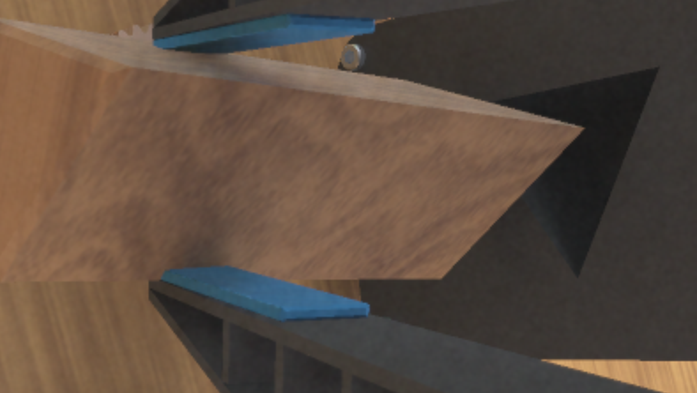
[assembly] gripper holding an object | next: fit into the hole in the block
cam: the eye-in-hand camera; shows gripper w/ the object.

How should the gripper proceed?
Swing the object's rear end 3.4 degrees toward the bottom of the picture, pivoting on its tip. Roll it 23.2 degrees counterclockwise, as seen from its rear end. Shift the object 0.0019 m toward the top of the picture and 0.0100 m to the near side. Then guide it straight in.
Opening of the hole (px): [560, 151]
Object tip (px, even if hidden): [476, 162]
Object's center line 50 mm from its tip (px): [265, 143]
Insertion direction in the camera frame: [0.81, 0.01, 0.58]
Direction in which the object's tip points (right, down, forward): [0.81, 0.07, 0.58]
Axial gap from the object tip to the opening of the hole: 0.0093 m
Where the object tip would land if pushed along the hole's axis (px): [508, 162]
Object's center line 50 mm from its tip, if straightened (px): [265, 163]
